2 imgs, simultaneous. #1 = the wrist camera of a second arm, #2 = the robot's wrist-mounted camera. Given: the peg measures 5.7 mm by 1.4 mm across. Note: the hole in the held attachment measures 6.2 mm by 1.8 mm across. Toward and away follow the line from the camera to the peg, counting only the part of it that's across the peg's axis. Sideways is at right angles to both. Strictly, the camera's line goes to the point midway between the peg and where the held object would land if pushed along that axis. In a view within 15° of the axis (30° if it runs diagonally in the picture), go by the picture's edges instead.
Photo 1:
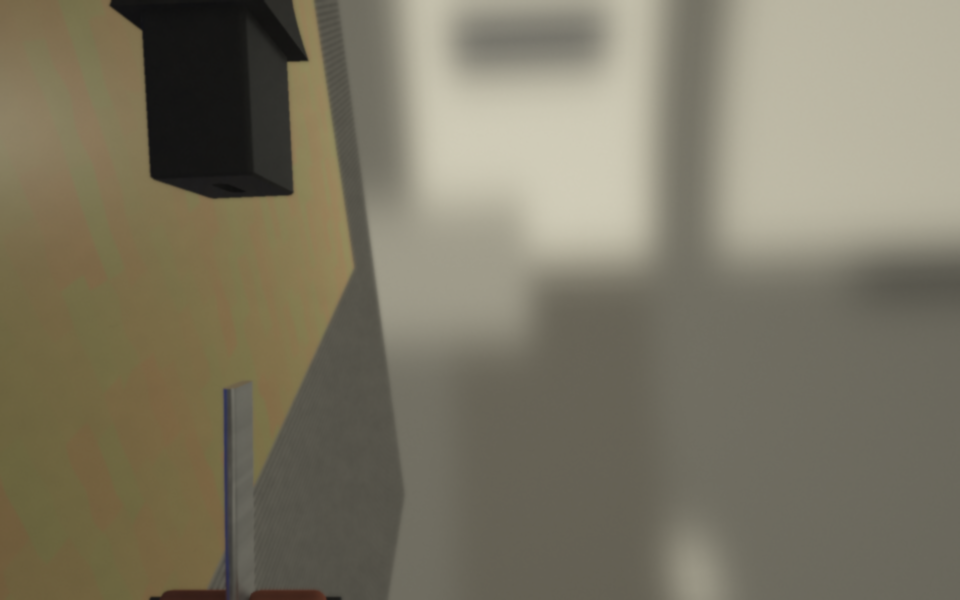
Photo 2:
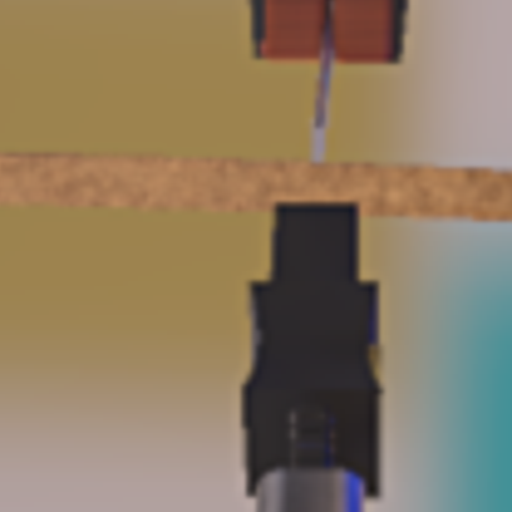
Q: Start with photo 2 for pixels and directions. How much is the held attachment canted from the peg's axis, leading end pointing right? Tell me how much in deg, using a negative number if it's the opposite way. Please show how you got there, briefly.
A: Leading end at (316, 248)
30 mm back along its center line: (313, 420)
If it were straight, that would be at (300, 419)
The difference has a component of 12.0 px right
At about 9.36 px/mm, that's 12.0 / 9.36 = 1.3 mm
Its back end leans asin(1.3 / 30) = 2° that way, so its leading end points left
Final answer: -2

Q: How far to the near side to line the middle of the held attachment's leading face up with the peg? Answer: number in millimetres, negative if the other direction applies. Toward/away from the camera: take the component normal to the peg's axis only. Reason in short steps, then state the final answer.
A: Photo 2: leading end at (316, 248), peg at (317, 145)
Photo 1: leading end at (229, 188), peg at (238, 384)
Let g be the gap along the axis, d the offset away from photo 2's camera, and s the offset to the right in photo 2
s ≈ 1.1 mm
In photo 2 it looks 12.4 mm out along the axis: 0.56 g + 0.83 d = 12.4
In photo 1 it looks 21.1 mm out along the axis: 0.99 g + 0.13 d + 0.07 s = 21.1
Solving: g = 21.1 mm, d = 0.7 mm
Final answer: 0.7

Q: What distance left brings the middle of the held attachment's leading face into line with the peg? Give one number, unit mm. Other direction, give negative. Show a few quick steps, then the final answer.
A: Leading end at (316, 248), peg at (317, 145)
Gap along the axis ≈ 21.1 mm
Pushed straight on, it lands at (325, 150)
Its miss has a component of 8.4 px right
Scale that way ≈ 7.61 px/mm
Offset = 8.4 / 7.61 = 1.1 mm
Final answer: 1.1
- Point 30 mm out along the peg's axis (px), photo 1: (235, 103)
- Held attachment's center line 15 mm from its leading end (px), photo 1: (221, 48)
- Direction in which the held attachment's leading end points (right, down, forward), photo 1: [0.04, 1.00, 0.03]
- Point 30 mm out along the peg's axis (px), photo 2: (303, 289)
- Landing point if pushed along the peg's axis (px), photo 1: (231, 383)

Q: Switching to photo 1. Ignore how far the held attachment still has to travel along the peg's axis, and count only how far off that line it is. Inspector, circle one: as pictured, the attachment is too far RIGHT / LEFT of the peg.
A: Left

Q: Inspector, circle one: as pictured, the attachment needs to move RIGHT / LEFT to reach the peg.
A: Right

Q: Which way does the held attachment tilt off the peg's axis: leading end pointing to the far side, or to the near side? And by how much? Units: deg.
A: Near side, 1°
